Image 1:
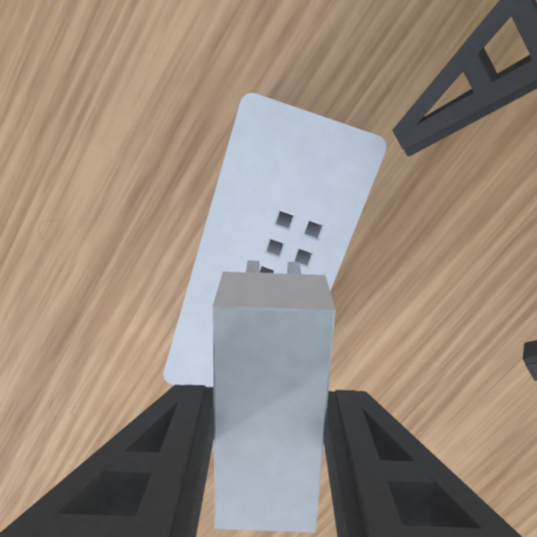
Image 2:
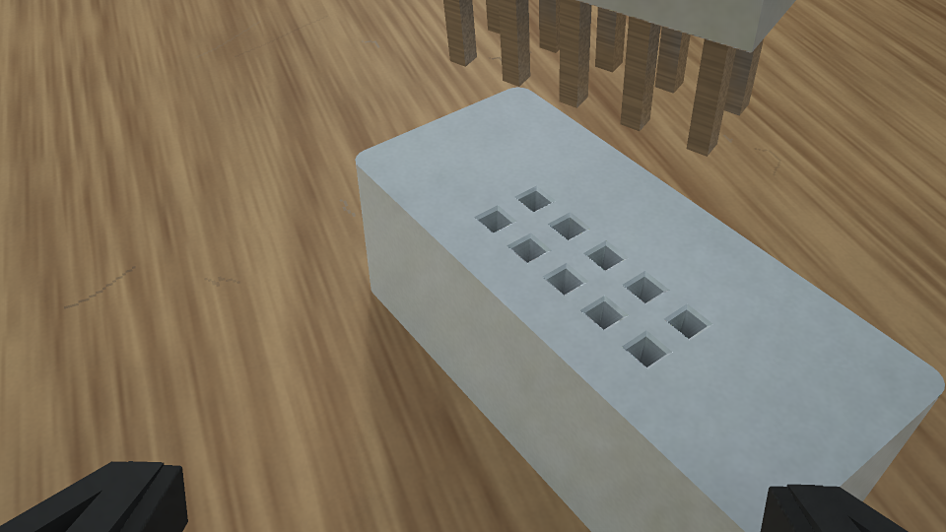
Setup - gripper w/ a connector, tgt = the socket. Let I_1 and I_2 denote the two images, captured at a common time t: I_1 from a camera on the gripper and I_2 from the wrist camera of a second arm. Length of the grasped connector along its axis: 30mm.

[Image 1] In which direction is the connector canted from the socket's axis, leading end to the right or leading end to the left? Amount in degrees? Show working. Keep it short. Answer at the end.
Leading end at [270, 337]
20 mm back along its center line: [269, 393]
If it were straight, that would be at [258, 389]
The difference has a component of 11.7 px to the right
At about 5.83 px/mm, that's 11.7 / 5.83 = 2.0 mm
Its back end leans asin(2.0 / 20) = 6° that way, so its leading end points to the left
Answer: 6° left
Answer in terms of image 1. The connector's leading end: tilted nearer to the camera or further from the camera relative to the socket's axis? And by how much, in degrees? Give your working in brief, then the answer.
If it were straight, the connector would be seen about 27° from end-on
It's seen about 28° from end-on
Its back end leans 28 - 27 = 1° further from the camera, so its leading end points nearer to the camera
Answer: 1° nearer
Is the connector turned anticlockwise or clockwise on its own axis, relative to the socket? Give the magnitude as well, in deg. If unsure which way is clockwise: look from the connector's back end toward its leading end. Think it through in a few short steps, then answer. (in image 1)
Across its leading end, its midline runs from [246, 337] to [295, 338]
Matched to the socket, that would run from [247, 331] to [293, 344]
So it's rolled about 16° anticlockwise
Answer: 16° anticlockwise
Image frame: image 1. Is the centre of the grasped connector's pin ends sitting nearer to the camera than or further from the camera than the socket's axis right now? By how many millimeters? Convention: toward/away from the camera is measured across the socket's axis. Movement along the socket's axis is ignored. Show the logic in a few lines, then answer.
Image 1: leading end at [270, 337], socket at [279, 279]
Image 2: leading end at [591, 81], socket at [585, 267]
Let g be the gap along the axis, d the offset away from image 1's camera, and s the offset to the right in image 1
s ≈ 1.3 mm
In image 1 it looks 12.4 mm out along the axis: 0.34 g + 0.94 d - 0.01 s = 12.4
In image 2 it looks 21.8 mm out along the axis: 0.71 g + 0.41 d - 0.57 s = 21.8
Solving: g = 30.5 mm, d = 2.2 mm
Answer: 2.2 mm further
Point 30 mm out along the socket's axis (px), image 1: [267, 325]
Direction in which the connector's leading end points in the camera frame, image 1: [0.01, -0.34, 0.94]
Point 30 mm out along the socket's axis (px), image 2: [614, 87]
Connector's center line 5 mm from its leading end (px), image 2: [593, 44]
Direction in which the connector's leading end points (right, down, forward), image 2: [0.08, 0.66, 0.75]
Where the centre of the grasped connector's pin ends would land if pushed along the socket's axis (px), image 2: [567, 262]
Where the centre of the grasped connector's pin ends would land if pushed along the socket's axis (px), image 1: [282, 288]
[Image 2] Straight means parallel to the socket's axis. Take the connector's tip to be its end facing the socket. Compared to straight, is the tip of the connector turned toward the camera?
No
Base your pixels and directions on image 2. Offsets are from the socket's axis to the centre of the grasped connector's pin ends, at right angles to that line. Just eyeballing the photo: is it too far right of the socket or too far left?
It's too far left.
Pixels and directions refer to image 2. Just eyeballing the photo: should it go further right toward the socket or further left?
It should go further right.
